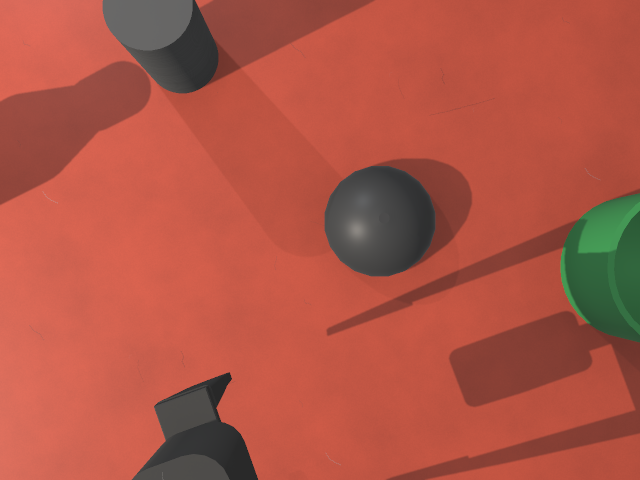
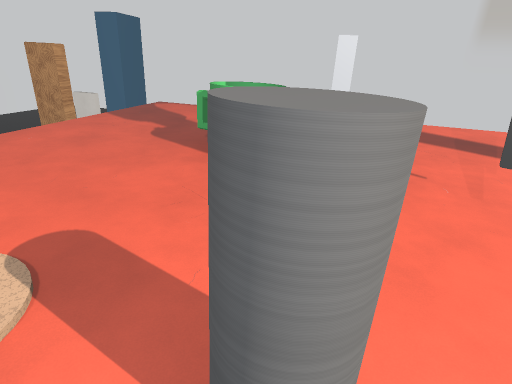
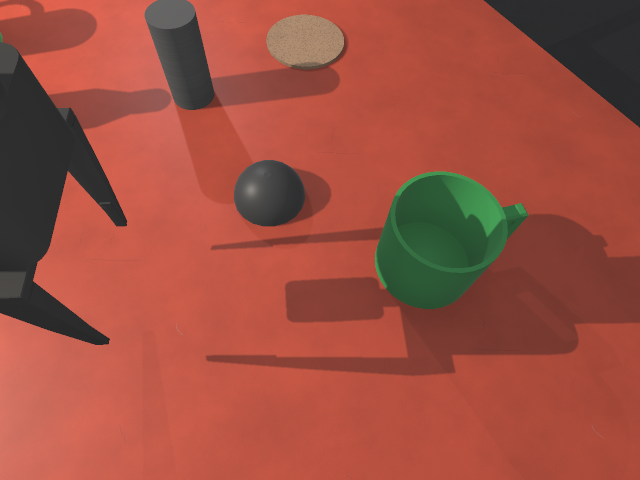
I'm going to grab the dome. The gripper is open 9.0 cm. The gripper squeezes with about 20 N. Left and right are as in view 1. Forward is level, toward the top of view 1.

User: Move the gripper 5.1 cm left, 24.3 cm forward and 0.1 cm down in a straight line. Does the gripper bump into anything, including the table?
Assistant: Yes.
